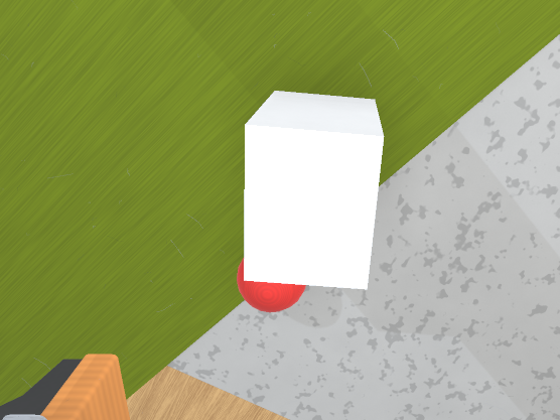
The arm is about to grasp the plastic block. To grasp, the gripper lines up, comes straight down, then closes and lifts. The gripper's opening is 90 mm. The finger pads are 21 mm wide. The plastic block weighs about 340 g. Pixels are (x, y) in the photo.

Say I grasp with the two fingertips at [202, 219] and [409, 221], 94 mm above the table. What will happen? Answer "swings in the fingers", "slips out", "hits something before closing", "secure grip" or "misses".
misses
